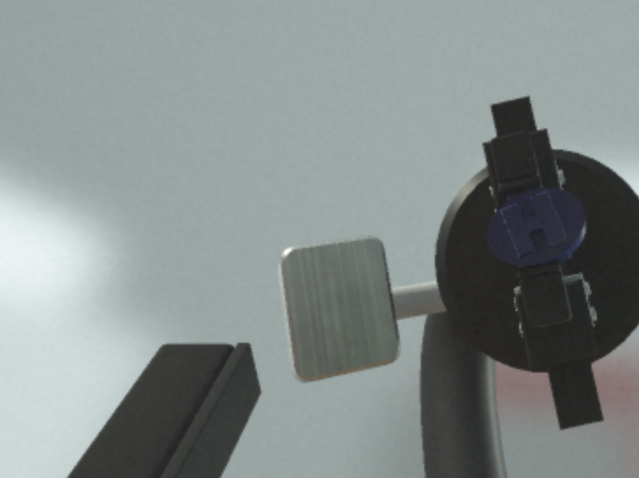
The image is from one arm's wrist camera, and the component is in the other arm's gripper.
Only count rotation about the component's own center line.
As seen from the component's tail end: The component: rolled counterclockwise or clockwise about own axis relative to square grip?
Clockwise
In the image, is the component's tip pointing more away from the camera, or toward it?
Toward
